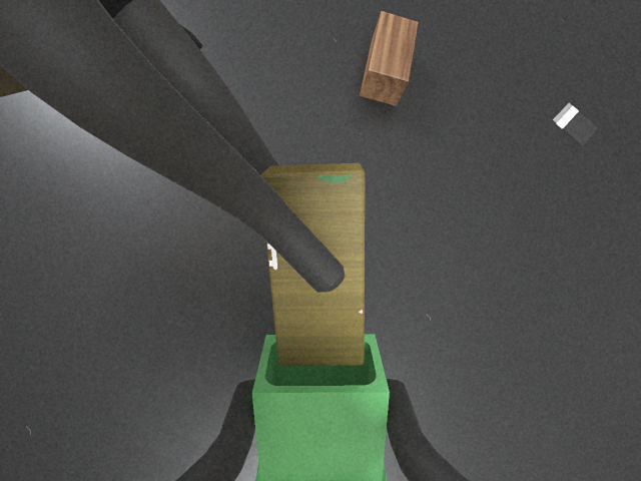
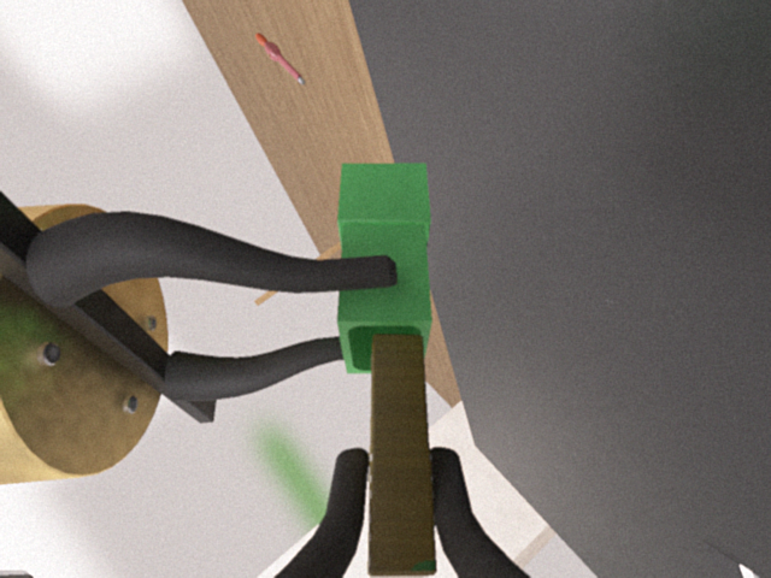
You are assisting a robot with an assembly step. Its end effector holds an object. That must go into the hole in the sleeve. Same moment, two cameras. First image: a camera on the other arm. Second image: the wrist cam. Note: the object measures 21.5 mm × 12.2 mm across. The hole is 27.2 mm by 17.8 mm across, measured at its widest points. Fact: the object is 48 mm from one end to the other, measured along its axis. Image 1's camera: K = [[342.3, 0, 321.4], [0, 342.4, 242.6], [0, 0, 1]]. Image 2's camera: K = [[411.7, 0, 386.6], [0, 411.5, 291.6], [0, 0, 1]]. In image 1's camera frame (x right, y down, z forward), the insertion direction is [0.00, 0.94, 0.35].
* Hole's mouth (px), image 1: [320, 360]
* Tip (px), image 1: [321, 351]
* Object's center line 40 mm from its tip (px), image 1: [314, 204]
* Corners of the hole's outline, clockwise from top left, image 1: [272, 339], [368, 338], [378, 385], [262, 386]
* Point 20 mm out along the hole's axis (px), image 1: [320, 291]
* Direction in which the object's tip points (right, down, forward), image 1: [0.04, 0.93, 0.35]
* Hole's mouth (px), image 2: [384, 350]
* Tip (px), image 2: [395, 353]
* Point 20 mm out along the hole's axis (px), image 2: [384, 428]
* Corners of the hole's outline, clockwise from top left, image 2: [346, 325], [422, 325], [415, 370], [353, 370]
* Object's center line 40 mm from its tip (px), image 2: [398, 528]
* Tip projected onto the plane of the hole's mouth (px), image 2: [395, 351]
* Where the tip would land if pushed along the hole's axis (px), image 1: [322, 353]
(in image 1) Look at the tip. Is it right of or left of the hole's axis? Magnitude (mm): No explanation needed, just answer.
Right, 0.4 mm
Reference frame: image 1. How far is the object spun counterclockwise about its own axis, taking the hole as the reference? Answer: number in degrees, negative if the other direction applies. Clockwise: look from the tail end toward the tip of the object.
-3
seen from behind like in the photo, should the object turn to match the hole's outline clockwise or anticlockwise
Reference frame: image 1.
anticlockwise
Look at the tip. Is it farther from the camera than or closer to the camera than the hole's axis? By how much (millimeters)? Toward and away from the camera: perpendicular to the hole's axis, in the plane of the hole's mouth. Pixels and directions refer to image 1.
Farther, 2.8 mm
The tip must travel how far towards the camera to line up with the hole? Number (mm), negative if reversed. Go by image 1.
+2.8
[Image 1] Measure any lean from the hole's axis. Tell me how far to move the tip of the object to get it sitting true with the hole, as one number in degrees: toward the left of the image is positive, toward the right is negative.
2°
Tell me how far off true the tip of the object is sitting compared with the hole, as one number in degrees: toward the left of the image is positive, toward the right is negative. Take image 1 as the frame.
-2°
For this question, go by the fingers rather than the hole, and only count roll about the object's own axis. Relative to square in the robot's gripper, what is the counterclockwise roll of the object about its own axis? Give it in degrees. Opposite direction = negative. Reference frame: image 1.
-5
